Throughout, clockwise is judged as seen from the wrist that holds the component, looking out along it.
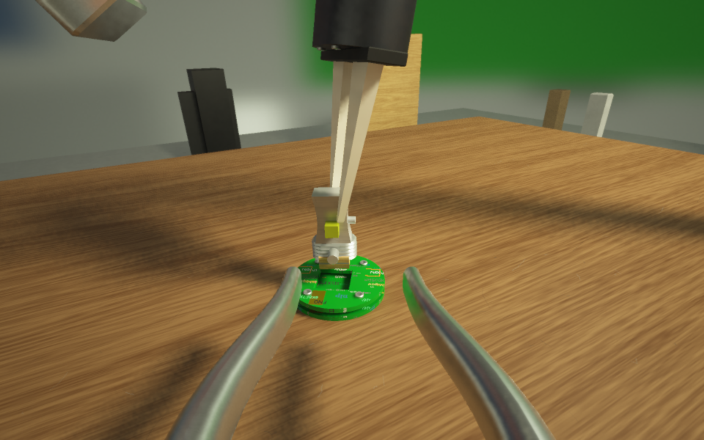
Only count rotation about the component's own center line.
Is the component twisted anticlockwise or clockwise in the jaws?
Clockwise

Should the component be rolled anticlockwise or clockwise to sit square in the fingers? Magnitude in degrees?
Anticlockwise, 19 degrees
